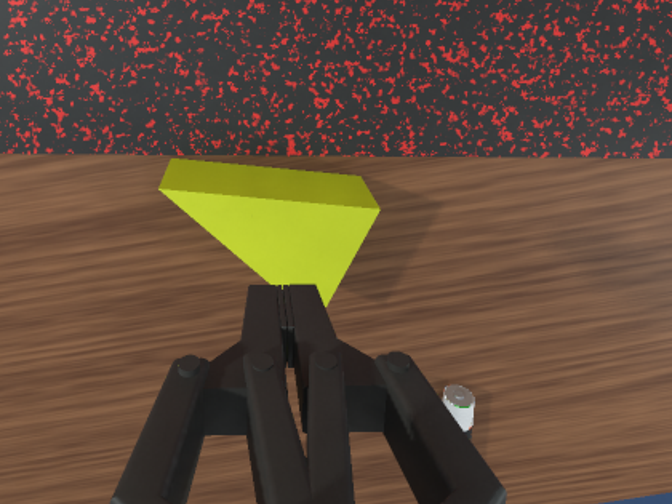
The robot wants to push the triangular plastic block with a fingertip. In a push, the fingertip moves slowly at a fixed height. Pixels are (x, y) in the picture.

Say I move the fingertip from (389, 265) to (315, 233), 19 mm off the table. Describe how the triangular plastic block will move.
It slides along with almost no turn.
